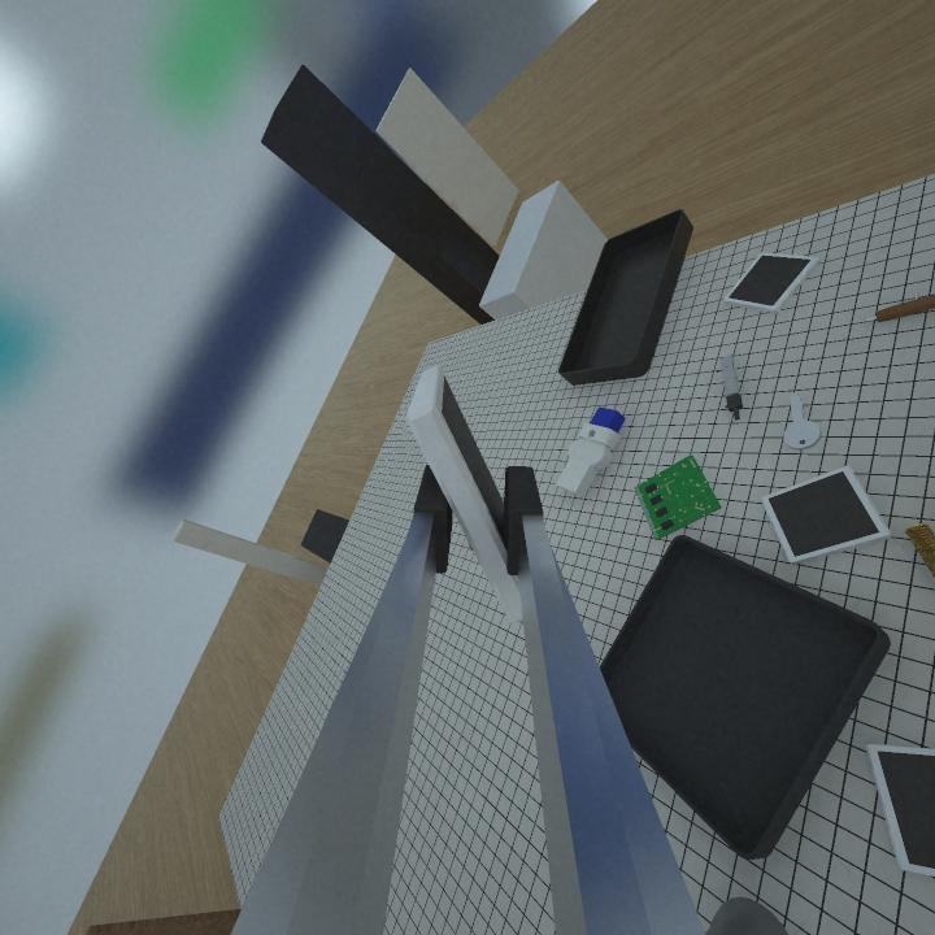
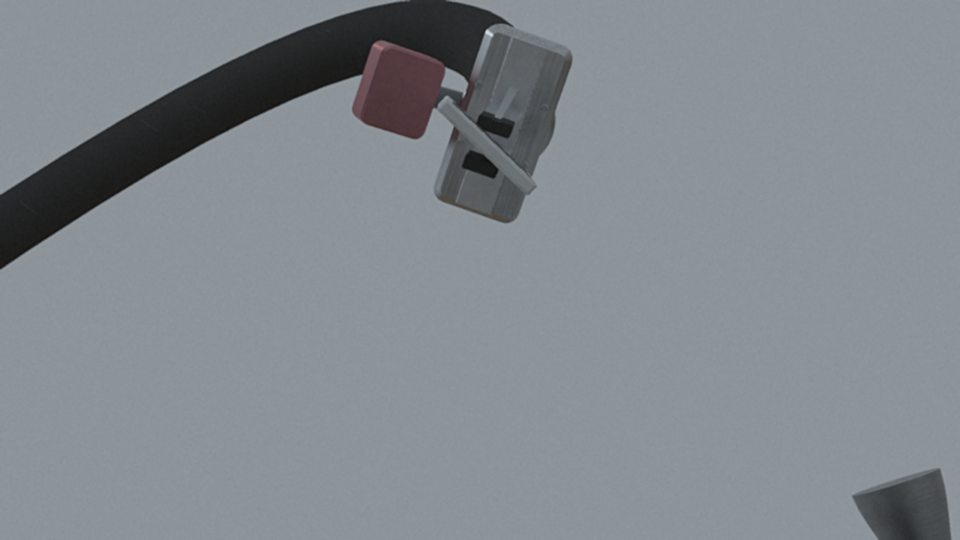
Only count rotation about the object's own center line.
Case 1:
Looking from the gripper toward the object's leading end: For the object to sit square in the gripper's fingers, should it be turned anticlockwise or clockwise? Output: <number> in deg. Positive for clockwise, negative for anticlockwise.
25

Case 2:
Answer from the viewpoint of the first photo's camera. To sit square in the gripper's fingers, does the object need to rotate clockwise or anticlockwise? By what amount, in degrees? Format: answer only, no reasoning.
25° clockwise

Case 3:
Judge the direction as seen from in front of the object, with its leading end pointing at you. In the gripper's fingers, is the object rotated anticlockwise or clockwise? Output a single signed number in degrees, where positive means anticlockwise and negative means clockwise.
-25
